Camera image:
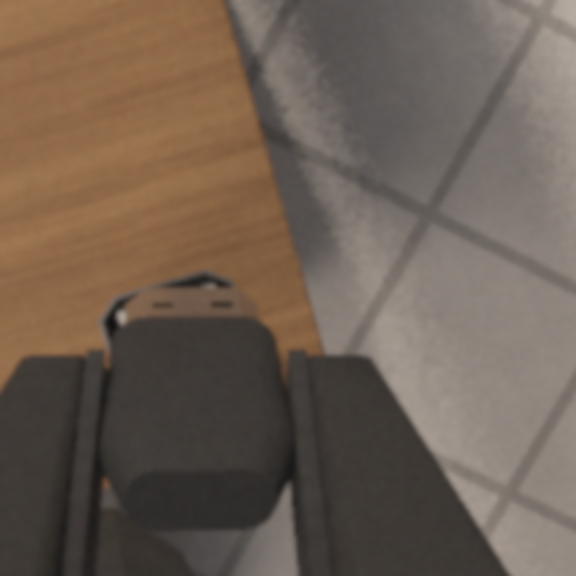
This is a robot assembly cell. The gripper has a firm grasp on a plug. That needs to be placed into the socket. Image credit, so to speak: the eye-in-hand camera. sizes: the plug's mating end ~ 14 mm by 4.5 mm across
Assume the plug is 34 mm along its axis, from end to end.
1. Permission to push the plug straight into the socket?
No. Swing the plug's rear end 2.1 degrees to the right and 2.8 degrees toward the viewer, pivoting on its tip. Twist it 15.9 degrees anticlockwise, as seen from its rear end. Move the plug 2.6 mm to the left and 1.0 mm away from the viewer. Then guide it straight in.
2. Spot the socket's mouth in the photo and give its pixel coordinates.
[167, 307]
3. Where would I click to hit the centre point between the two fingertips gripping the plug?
[196, 387]
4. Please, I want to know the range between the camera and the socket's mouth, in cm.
13.1 cm
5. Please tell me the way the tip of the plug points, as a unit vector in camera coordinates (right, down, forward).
[-0.03, -0.20, 0.98]
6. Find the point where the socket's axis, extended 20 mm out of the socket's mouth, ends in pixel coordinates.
[174, 394]
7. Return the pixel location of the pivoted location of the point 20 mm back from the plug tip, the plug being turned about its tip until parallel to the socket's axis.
[202, 395]
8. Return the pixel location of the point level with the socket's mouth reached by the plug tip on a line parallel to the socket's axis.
[189, 295]
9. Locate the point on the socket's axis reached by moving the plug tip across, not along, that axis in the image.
[168, 318]
